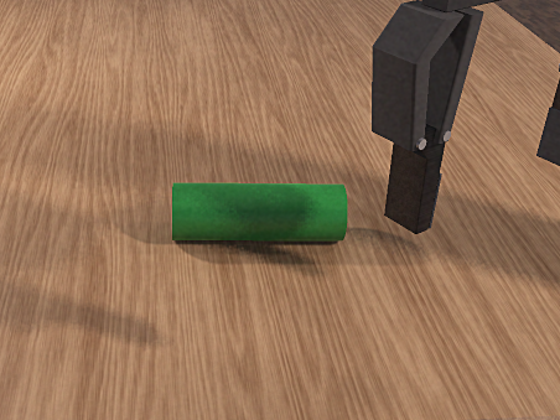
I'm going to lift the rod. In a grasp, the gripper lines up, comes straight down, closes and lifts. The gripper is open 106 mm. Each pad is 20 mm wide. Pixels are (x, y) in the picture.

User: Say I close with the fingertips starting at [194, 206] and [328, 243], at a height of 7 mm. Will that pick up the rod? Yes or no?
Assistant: No
